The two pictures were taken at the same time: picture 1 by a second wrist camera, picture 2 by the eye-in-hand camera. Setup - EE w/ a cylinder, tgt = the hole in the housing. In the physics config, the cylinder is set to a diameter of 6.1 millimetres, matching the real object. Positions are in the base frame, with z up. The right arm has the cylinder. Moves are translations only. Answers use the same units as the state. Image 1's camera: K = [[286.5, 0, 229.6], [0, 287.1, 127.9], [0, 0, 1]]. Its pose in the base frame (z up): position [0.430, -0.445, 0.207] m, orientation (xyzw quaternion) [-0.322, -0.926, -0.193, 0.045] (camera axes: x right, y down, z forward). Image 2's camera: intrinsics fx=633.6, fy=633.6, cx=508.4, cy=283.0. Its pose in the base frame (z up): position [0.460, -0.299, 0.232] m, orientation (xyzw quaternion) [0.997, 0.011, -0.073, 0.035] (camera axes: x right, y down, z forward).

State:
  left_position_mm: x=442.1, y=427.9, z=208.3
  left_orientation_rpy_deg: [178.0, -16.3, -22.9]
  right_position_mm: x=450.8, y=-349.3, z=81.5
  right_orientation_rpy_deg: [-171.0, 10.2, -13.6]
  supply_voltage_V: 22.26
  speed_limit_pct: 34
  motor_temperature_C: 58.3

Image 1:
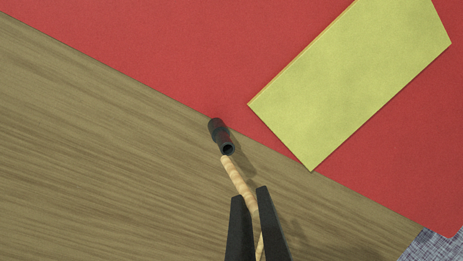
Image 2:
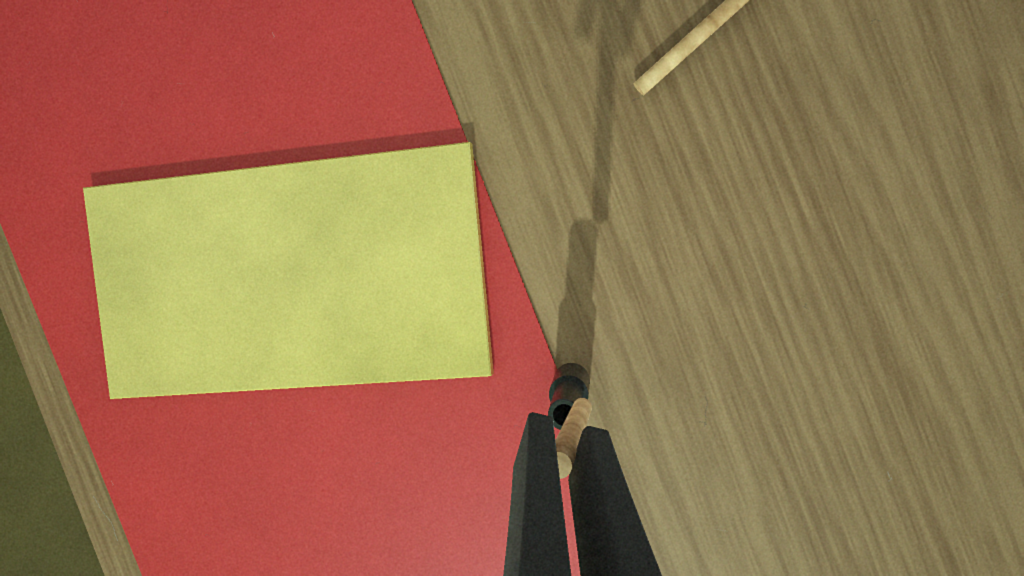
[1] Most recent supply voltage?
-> 22.26 V
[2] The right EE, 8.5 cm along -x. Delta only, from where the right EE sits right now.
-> x=-85.0, y=0.0, z=0.0
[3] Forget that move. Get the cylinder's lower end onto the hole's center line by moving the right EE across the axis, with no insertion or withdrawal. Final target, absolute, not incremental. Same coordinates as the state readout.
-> x=444.8, y=-352.8, z=81.5
